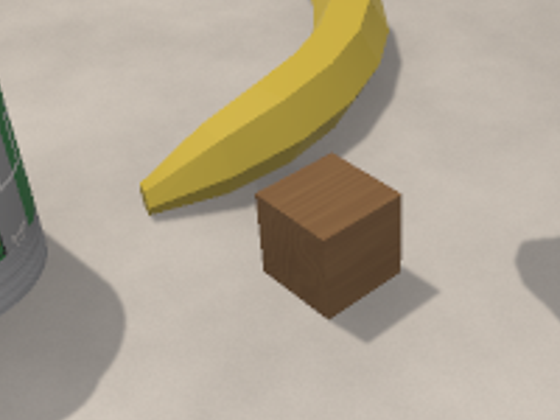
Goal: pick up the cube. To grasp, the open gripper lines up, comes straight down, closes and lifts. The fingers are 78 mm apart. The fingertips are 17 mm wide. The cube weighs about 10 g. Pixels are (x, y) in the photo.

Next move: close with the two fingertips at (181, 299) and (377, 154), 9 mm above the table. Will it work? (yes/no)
yes
